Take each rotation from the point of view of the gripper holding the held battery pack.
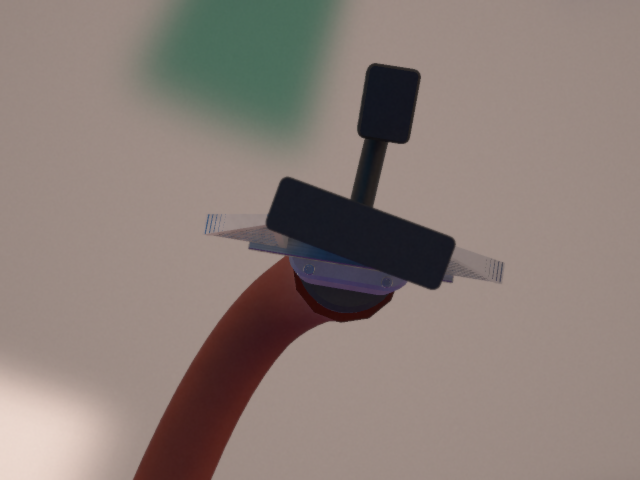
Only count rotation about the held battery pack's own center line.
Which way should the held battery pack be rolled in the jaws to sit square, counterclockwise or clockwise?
Clockwise

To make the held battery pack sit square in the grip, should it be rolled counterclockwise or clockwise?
Clockwise
